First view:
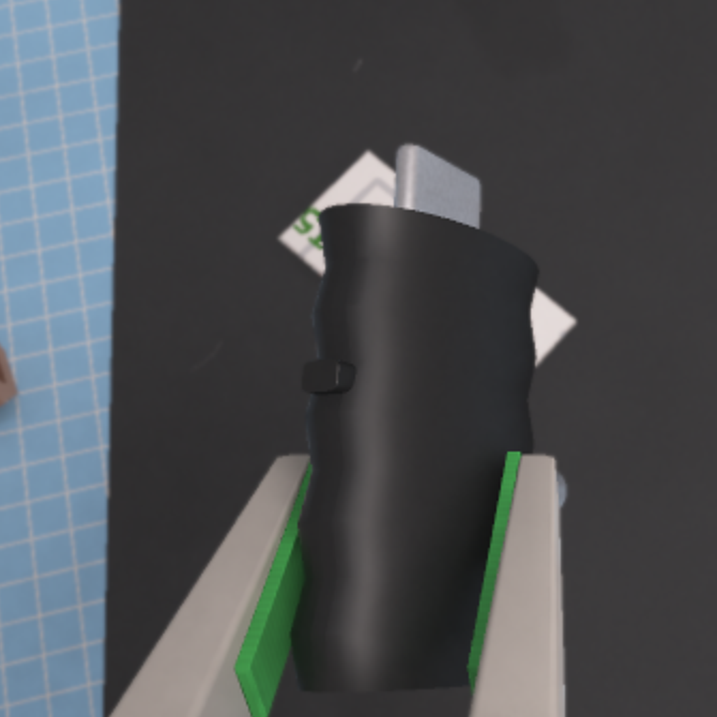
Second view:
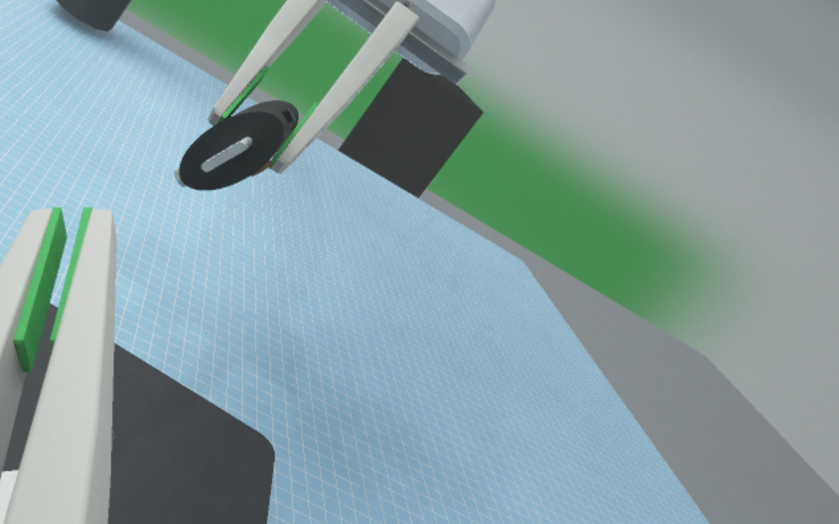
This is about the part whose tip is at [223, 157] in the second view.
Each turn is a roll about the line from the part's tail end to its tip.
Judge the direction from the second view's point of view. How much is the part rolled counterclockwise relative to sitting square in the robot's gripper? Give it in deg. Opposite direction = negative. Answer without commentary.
-23.3
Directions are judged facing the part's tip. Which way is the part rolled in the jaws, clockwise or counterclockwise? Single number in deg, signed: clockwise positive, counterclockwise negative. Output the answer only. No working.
23.3
